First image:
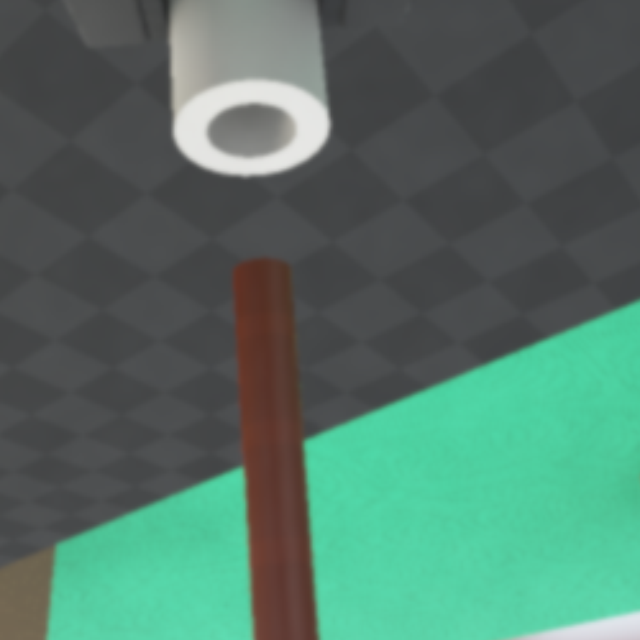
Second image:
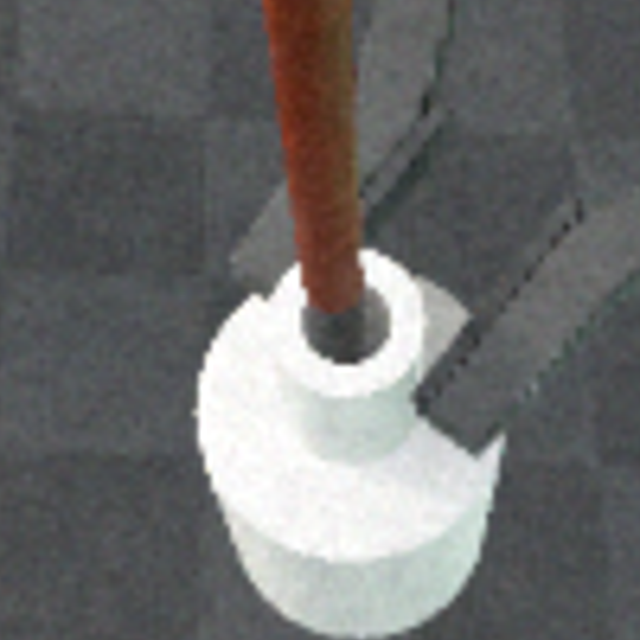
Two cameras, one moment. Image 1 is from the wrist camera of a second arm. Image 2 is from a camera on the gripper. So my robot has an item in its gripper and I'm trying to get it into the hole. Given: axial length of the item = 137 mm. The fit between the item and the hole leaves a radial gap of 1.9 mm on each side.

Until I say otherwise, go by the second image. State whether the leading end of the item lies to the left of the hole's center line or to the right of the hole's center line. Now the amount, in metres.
0.0011 m left
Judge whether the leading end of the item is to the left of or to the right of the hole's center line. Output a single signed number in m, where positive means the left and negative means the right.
0.0011
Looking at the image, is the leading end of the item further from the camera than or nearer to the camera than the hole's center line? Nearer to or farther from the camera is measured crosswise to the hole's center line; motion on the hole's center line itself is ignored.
nearer
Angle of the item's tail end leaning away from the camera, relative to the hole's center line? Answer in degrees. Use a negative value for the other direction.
0
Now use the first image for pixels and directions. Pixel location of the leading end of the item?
x=262, y=271
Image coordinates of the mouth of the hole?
x=251, y=132
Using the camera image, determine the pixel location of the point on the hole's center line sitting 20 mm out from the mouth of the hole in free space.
x=263, y=300
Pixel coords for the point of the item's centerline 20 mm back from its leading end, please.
x=274, y=455
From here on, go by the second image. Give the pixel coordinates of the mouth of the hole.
x=346, y=321
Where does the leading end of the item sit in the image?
x=333, y=284
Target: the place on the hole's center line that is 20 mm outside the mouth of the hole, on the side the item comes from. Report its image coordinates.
x=341, y=258
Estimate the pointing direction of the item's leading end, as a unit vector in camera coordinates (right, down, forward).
[-0.03, 0.26, 0.97]
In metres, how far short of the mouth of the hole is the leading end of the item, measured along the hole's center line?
0.0160 m
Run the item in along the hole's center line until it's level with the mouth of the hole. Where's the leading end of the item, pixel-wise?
x=337, y=332
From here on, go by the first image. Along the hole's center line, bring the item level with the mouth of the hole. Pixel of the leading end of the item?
x=252, y=140
